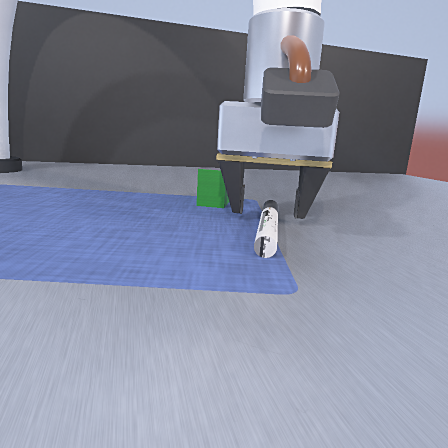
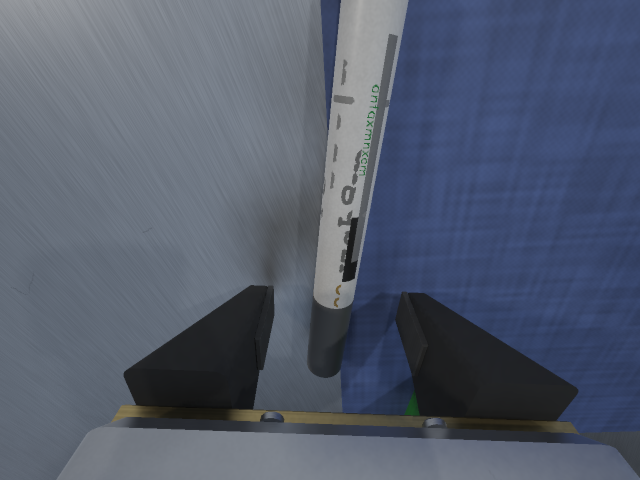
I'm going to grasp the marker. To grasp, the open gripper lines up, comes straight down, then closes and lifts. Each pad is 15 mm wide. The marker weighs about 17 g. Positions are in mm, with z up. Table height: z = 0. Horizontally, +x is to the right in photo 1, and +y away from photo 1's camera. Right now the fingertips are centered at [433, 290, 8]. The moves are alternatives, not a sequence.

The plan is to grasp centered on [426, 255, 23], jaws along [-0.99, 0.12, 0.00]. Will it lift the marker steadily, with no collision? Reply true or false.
false

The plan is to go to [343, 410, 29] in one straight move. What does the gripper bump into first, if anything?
The marker

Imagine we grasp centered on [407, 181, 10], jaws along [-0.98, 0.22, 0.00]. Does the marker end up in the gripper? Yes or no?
No

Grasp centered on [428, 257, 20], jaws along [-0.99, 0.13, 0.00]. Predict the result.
The fingers miss it, and close on air.

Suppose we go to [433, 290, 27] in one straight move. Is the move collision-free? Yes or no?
Yes

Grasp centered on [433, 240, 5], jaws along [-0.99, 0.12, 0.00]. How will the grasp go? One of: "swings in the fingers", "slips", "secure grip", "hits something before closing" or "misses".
secure grip

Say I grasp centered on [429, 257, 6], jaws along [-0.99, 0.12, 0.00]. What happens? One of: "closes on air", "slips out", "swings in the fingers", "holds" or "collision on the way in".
holds

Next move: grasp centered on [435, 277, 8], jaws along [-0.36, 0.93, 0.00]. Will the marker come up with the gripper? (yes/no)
no

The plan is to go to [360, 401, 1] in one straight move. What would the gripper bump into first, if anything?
The marker

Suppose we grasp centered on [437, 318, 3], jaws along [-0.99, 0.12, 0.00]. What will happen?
It's held firmly, and lifts cleanly.

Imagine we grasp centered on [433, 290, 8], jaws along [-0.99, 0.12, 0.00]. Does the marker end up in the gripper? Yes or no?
Yes

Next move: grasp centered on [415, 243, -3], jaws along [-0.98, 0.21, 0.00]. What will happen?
A finger hits the table on the way in.
